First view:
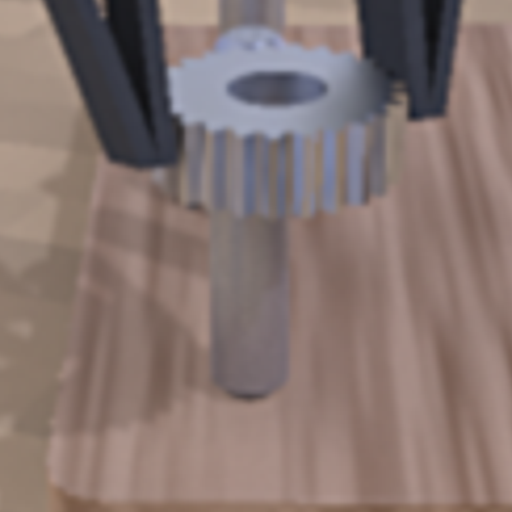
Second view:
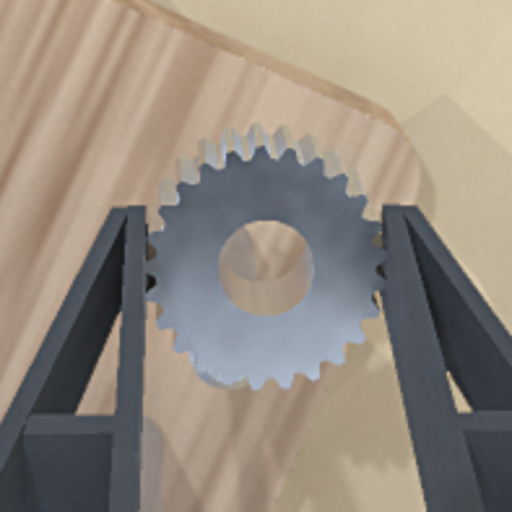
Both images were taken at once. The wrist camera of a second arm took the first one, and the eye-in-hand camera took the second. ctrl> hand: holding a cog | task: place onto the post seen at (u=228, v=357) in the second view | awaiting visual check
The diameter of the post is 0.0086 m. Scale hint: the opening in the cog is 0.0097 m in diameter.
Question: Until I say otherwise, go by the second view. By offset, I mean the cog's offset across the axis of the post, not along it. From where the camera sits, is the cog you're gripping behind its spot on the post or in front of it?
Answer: In front
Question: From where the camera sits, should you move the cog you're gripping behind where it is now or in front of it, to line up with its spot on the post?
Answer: Behind
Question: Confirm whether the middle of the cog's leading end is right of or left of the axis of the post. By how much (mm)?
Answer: Right, 5 mm
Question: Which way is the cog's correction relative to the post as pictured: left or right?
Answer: Left
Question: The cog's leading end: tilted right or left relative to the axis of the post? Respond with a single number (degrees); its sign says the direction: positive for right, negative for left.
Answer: 0
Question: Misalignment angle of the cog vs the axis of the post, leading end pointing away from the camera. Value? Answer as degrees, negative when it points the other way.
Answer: 0
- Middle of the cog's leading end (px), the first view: [276, 166]
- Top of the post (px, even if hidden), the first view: [250, 126]
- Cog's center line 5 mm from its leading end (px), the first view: [276, 118]
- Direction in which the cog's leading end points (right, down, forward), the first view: [0.03, 0.87, 0.49]
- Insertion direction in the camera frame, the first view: [0.03, 0.87, 0.49]
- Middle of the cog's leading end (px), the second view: [260, 237]
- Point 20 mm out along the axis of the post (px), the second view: [237, 462]
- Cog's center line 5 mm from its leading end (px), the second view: [264, 256]
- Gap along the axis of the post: 1 mm
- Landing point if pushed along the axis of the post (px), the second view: [260, 232]
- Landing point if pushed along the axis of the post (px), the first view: [276, 179]
